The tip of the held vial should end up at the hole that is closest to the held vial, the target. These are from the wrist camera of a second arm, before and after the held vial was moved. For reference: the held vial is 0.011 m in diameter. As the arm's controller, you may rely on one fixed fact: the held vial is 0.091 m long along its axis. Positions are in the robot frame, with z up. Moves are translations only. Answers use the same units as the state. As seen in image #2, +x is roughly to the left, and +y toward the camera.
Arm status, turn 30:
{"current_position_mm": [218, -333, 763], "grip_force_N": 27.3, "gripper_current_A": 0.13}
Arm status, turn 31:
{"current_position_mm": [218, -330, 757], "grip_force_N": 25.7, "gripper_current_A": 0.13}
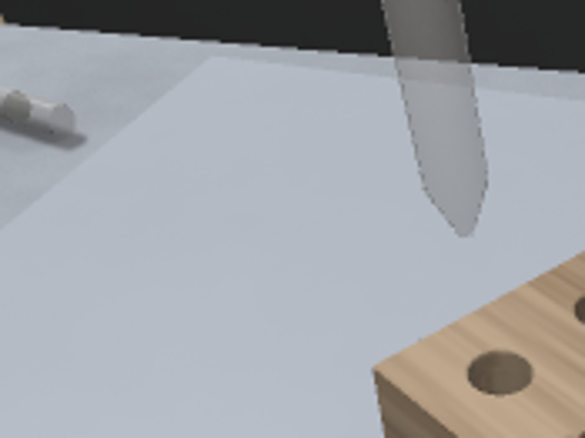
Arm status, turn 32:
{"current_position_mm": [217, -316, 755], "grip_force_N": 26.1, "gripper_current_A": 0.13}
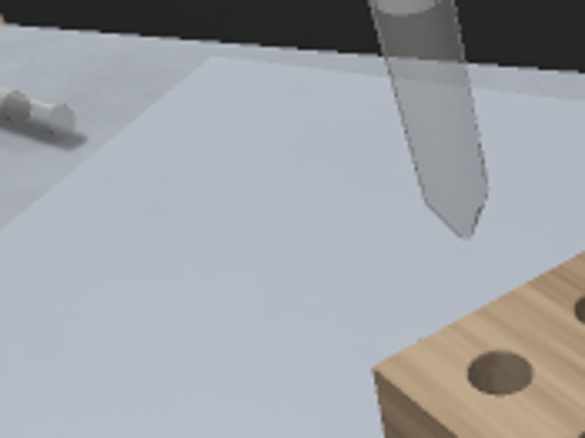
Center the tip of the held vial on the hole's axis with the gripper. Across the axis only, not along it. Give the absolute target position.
[212, -314, 755]
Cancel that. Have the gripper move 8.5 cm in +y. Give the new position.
[217, -231, 755]
